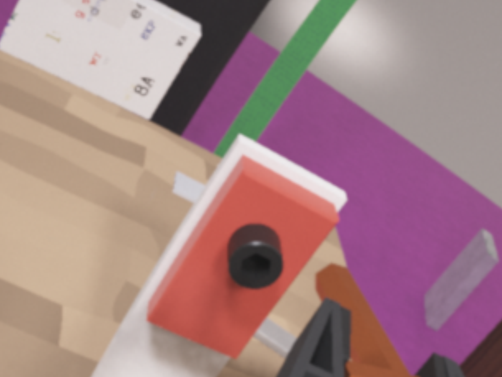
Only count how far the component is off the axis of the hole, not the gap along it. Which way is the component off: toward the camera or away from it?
Toward the camera, 23 mm.

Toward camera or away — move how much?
23 mm away from the camera.

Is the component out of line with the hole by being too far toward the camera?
Yes

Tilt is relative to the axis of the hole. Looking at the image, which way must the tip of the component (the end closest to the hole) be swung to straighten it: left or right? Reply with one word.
right

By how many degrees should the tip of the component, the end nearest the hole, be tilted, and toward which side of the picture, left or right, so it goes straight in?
11° to the right

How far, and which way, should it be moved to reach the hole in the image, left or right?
17 mm left

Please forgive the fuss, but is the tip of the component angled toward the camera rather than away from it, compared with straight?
Yes

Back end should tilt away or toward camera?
toward

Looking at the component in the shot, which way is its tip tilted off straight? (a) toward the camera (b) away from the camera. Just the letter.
a
